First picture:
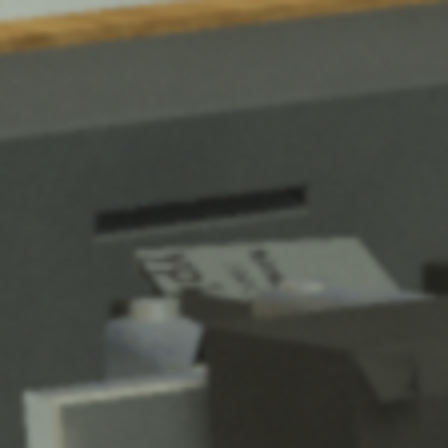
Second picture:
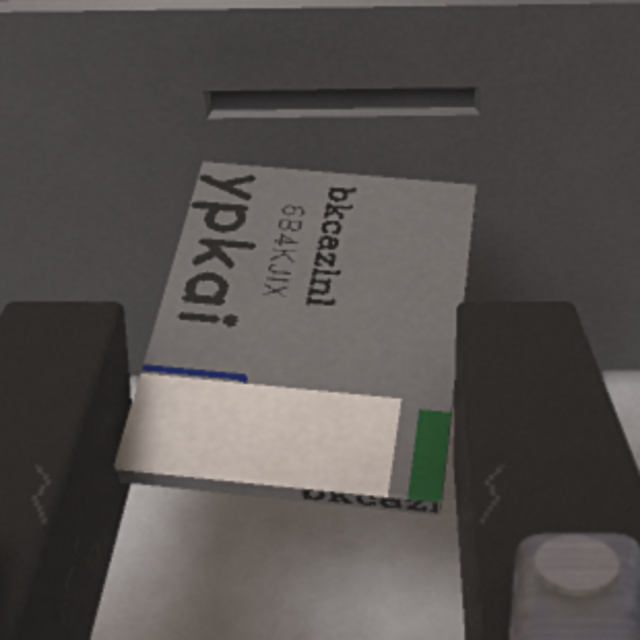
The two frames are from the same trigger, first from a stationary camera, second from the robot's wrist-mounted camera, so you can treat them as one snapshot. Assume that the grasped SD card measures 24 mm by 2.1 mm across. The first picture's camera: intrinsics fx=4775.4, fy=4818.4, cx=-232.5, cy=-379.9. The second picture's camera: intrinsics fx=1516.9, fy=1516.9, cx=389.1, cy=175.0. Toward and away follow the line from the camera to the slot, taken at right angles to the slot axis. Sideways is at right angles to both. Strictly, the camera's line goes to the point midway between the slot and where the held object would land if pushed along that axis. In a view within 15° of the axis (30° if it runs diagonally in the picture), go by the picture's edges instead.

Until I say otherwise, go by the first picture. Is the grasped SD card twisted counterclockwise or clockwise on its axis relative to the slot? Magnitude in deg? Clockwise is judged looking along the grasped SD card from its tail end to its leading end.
Clockwise, 1°
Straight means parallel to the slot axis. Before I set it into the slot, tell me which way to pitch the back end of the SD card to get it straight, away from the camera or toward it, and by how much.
Away from the camera by 5°
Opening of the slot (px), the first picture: (204, 212)
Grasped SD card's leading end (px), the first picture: (244, 252)
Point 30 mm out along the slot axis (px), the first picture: (335, 335)
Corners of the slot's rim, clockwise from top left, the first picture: (98, 216), (309, 187), (307, 209), (97, 237)
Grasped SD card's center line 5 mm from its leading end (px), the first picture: (260, 273)
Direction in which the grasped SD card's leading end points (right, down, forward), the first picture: [-0.24, -0.30, 0.92]
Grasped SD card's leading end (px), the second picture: (339, 180)
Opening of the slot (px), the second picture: (342, 102)
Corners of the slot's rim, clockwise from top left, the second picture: (209, 94), (475, 91), (475, 110), (212, 114)
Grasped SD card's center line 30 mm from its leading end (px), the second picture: (281, 469)
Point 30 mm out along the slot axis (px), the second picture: (334, 363)
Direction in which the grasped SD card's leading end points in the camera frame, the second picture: [0.12, -0.71, 0.70]
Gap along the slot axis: 9.9 mm
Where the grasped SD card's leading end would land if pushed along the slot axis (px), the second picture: (341, 103)
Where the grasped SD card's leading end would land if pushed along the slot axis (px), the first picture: (203, 213)
